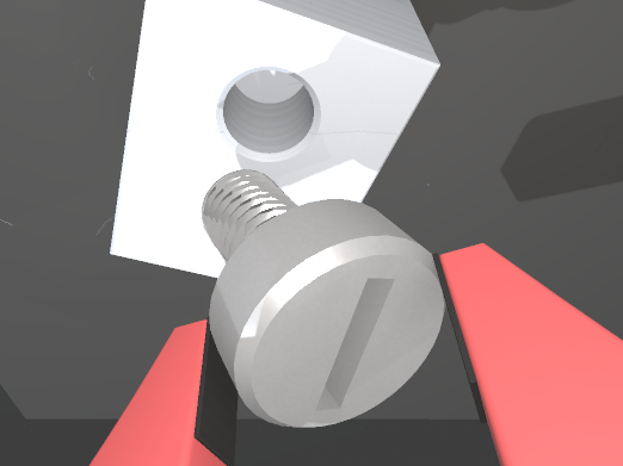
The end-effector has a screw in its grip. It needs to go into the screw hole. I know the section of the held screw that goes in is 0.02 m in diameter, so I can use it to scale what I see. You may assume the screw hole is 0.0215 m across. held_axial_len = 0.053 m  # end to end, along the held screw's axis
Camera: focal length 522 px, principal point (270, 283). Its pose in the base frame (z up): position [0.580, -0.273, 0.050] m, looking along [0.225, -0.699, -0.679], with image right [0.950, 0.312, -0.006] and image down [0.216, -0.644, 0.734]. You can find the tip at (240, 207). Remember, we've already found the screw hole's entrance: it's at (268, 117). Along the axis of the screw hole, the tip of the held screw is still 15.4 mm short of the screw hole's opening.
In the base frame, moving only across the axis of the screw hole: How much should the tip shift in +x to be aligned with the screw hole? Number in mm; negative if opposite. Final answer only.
2
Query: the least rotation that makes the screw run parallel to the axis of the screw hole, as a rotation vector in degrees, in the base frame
[18, -18, 0]
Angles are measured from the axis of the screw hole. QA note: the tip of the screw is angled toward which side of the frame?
Left
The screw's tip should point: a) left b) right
b
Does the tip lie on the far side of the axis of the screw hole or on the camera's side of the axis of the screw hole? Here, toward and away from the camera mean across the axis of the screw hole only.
Far side
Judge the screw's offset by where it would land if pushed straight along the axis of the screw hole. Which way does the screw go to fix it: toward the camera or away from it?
Toward the camera, 15 mm.
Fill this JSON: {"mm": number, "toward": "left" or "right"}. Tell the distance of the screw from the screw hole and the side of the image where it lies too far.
{"mm": 6, "toward": "left"}
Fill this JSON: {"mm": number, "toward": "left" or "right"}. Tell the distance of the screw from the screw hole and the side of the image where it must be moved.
{"mm": 6, "toward": "right"}
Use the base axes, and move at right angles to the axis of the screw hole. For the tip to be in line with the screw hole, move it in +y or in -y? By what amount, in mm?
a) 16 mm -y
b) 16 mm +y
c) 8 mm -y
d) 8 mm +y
b
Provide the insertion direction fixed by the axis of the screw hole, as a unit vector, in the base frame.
[0.00, 0.00, -1.00]
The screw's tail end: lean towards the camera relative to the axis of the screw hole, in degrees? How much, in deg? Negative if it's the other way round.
14
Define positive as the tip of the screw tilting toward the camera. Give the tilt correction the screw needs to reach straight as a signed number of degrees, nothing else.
14
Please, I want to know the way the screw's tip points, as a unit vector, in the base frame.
[-0.30, -0.31, -0.90]
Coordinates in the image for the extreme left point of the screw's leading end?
(203, 212)
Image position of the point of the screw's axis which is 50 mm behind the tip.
(343, 337)
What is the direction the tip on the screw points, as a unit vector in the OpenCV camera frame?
[-0.38, -0.53, 0.76]
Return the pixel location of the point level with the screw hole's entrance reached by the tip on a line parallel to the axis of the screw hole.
(243, 169)
